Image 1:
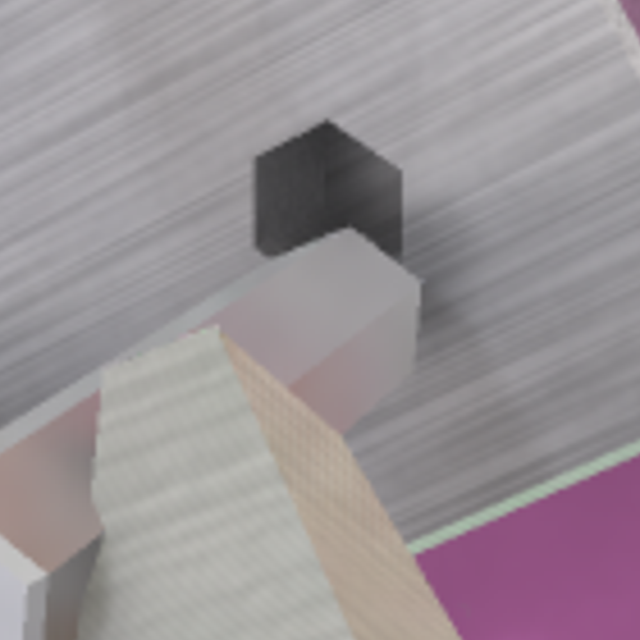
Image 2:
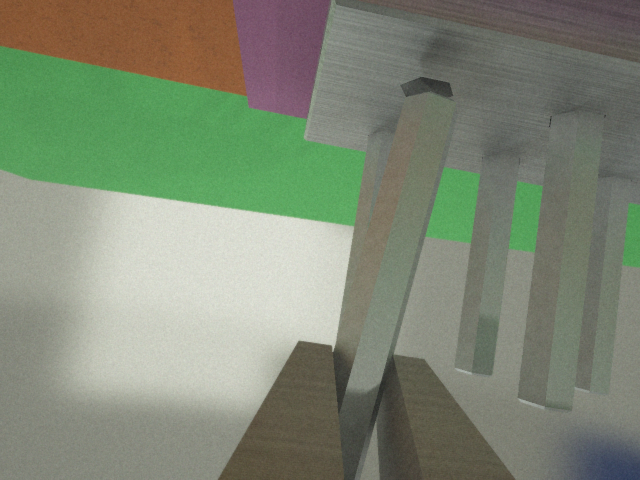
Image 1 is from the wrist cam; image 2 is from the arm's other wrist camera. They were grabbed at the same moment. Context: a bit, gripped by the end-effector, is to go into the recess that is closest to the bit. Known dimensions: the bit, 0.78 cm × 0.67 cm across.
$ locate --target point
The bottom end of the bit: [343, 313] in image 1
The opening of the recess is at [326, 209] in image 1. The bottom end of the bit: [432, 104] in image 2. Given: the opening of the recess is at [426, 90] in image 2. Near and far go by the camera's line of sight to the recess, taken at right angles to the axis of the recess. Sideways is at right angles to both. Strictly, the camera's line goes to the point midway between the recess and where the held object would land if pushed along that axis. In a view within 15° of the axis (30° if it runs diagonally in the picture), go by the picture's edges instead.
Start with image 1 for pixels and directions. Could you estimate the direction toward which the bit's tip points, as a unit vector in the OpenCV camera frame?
[0.31, -0.06, 0.95]
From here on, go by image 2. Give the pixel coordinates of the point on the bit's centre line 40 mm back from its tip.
[351, 395]
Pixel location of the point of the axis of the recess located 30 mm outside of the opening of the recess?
[396, 294]
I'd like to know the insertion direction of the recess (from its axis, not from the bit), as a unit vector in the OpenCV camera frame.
[0.16, -0.98, 0.09]
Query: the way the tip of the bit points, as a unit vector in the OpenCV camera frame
[0.28, -0.95, 0.10]
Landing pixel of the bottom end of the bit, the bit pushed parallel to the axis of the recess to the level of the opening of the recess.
[436, 77]
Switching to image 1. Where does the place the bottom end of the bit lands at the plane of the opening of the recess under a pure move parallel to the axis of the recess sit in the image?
[373, 294]
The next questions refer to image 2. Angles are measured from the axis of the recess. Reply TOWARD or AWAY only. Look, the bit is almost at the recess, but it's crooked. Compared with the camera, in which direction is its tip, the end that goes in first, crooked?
AWAY
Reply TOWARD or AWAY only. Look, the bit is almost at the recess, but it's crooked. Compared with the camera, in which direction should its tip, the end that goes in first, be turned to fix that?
TOWARD
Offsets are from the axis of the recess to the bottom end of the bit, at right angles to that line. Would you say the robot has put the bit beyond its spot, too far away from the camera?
No
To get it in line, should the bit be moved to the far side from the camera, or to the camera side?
To the far side from the camera, 4.1 mm.
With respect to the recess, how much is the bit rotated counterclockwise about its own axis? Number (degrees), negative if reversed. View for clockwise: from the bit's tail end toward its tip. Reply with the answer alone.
-4
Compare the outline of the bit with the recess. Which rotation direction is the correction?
Counterclockwise
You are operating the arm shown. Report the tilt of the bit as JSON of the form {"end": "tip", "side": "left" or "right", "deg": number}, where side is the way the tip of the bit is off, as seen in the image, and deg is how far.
{"end": "tip", "side": "right", "deg": 7}
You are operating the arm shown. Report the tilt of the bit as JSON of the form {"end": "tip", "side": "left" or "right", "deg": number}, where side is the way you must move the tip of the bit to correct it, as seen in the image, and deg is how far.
{"end": "tip", "side": "left", "deg": 7}
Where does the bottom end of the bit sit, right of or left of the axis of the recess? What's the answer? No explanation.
Right
